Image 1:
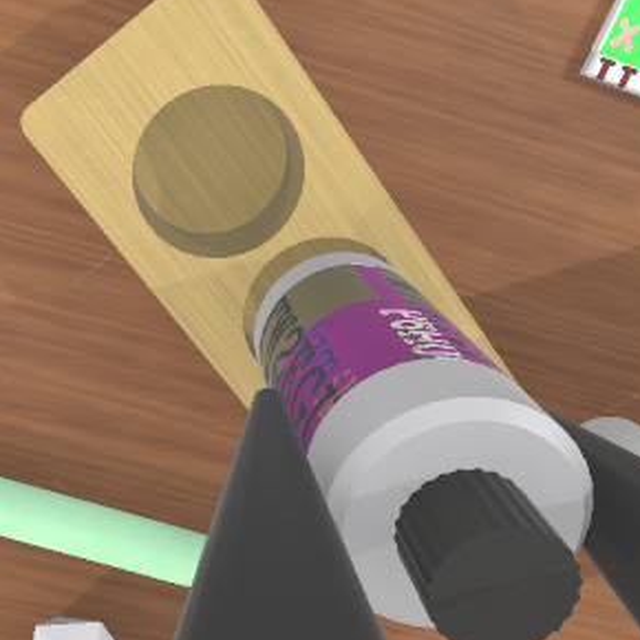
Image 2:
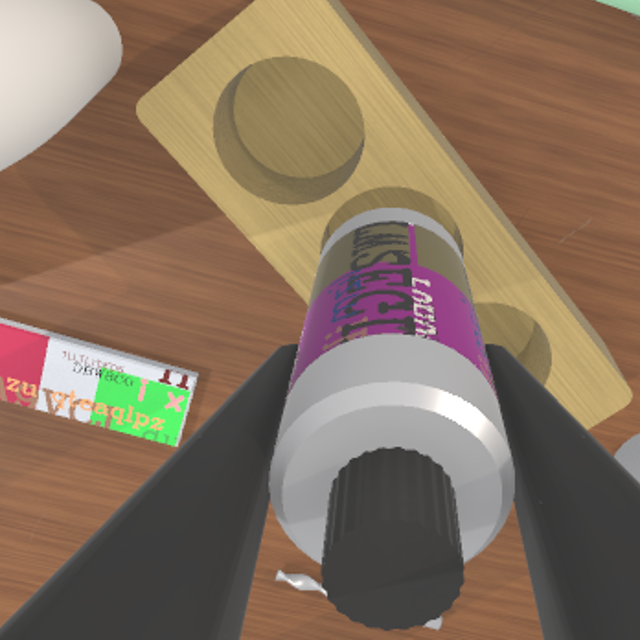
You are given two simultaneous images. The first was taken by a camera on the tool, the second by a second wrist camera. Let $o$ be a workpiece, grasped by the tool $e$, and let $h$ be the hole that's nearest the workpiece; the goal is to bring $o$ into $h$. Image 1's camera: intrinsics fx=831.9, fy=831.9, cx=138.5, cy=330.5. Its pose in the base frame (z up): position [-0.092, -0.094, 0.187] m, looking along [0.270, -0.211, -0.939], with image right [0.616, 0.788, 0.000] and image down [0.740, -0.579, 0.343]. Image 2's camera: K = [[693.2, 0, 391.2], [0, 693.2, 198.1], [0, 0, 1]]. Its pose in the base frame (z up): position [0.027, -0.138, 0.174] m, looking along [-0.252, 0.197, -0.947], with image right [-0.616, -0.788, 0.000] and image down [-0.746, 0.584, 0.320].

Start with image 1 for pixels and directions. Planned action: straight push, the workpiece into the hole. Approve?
Yes. It's lined up and straight, so slide it straight in.
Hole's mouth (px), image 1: (324, 316)
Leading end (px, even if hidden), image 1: (335, 329)
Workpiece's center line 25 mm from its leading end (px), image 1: (367, 379)
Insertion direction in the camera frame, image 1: [0.00, -0.34, 0.94]
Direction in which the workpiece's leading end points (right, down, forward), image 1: [0.00, -0.34, 0.94]
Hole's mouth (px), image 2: (392, 254)
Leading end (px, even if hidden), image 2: (391, 272)
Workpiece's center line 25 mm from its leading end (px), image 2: (391, 328)
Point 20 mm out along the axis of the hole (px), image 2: (392, 292)
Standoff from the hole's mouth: 0.009 m
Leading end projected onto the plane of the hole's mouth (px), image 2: (391, 256)
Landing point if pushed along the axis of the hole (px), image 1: (325, 314)
